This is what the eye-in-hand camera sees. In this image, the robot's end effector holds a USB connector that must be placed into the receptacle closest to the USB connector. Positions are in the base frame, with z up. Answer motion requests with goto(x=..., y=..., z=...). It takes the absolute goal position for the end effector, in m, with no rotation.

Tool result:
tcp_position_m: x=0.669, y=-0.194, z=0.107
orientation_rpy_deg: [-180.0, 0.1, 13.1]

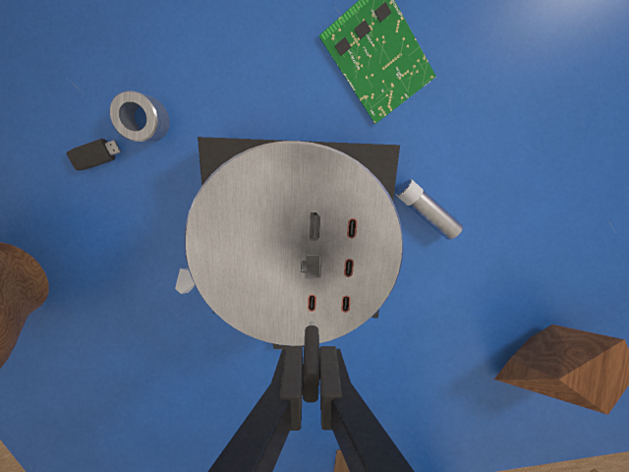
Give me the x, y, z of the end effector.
x=0.669, y=-0.194, z=0.107

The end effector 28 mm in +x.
goto(x=0.697, y=-0.194, z=0.107)

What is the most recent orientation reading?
[-180.0, 0.1, 13.1]

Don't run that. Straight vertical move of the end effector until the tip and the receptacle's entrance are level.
goto(x=0.669, y=-0.194, z=0.086)
